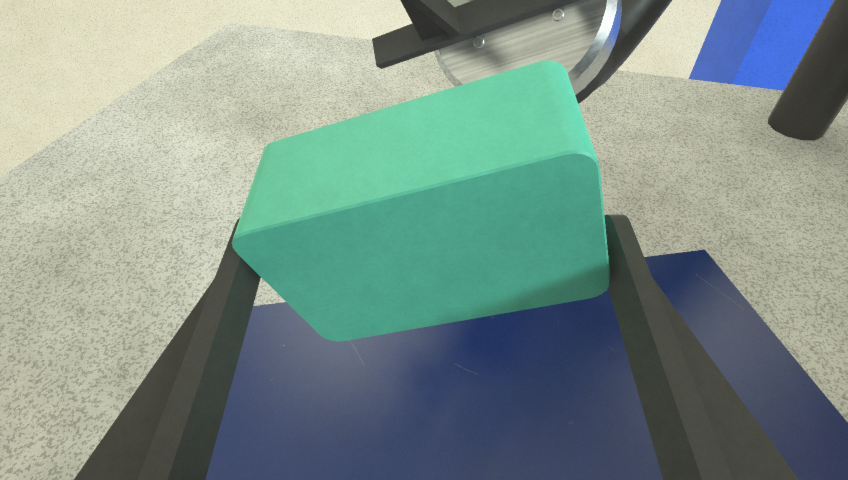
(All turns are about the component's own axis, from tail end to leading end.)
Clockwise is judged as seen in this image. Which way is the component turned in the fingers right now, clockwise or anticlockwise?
Anticlockwise
